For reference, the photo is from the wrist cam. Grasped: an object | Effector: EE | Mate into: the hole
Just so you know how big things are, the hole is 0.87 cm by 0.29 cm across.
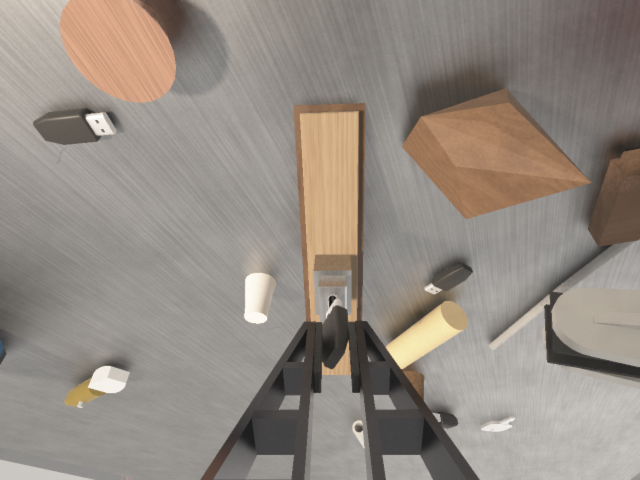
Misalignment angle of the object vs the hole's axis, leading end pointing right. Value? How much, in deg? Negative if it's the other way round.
-1
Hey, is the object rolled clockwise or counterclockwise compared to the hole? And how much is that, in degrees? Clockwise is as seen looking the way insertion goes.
clockwise, 30°
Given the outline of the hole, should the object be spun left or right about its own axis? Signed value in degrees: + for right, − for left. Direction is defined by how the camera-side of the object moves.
-30
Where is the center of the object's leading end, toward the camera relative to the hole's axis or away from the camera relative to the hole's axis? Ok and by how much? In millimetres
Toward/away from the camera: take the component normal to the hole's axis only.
toward, 1.3 mm
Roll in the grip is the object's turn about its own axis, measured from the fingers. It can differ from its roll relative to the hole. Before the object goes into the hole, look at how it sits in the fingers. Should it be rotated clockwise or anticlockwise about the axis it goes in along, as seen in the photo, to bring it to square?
It should be rotated anticlockwise.
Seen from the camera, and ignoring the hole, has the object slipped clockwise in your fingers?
Yes
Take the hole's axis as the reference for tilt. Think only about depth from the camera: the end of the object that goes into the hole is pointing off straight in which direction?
Away from the camera
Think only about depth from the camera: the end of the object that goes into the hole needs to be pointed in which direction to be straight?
Toward the camera
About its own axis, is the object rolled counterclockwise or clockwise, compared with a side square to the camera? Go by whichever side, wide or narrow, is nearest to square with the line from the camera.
clockwise
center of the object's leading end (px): [333, 307]
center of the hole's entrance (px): [332, 305]
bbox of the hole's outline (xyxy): [328, 295, 336, 315]
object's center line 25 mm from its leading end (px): [334, 355]
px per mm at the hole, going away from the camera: 2.3
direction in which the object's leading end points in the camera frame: [0.03, -0.38, 0.92]
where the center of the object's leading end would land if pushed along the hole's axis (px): [333, 302]
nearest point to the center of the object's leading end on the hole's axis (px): [332, 310]
